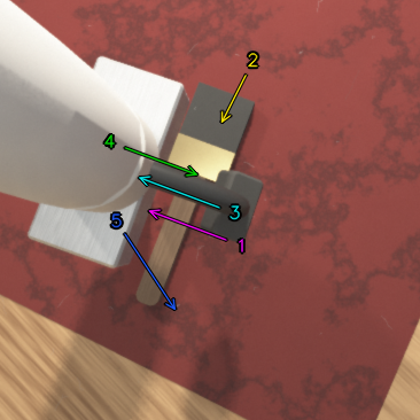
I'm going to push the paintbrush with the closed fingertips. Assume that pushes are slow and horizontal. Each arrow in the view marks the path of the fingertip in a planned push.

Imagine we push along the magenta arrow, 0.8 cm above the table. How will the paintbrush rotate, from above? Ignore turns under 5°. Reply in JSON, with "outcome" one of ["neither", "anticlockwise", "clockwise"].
{"outcome": "clockwise"}

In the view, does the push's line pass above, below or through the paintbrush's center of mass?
Below it

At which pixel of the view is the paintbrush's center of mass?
(196, 173)

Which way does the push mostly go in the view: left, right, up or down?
left

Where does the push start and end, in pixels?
From (226, 239) to (150, 211)
